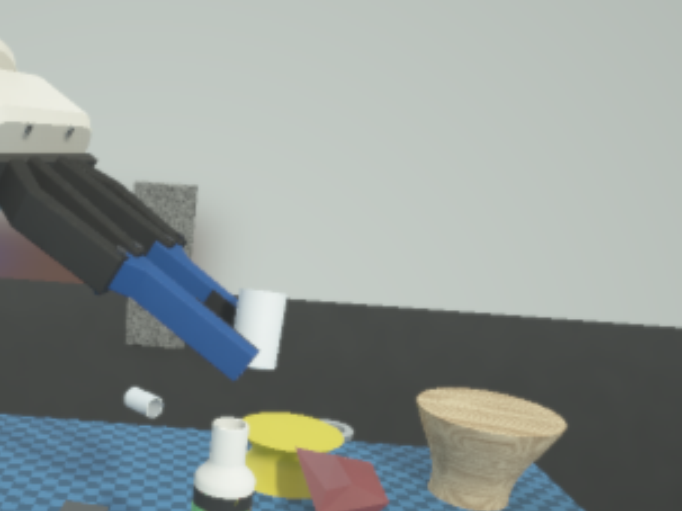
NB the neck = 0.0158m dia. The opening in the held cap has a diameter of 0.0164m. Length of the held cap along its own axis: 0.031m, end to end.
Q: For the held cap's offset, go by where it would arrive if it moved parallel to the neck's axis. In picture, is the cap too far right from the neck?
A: Yes
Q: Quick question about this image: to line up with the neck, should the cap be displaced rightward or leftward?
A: It should be displaced leftward.
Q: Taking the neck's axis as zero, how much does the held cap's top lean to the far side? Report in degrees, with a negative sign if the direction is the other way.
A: 12
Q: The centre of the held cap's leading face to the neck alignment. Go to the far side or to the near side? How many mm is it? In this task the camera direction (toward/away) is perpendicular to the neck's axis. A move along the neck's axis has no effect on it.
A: Unclear from this view: somewhere between 9 mm to the near side and 4 mm to the far side. I'd look again from closer, or from another side.
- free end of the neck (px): (231, 423)
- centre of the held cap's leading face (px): (251, 365)
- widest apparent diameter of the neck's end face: 36 px
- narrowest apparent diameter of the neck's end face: 13 px
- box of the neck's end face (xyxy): [213, 417, 249, 430]
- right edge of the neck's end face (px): (249, 425)
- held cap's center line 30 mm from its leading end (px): (263, 293)
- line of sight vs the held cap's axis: 86°
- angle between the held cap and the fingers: 59°
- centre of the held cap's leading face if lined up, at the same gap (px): (238, 363)
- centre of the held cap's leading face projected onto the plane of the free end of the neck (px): (244, 426)
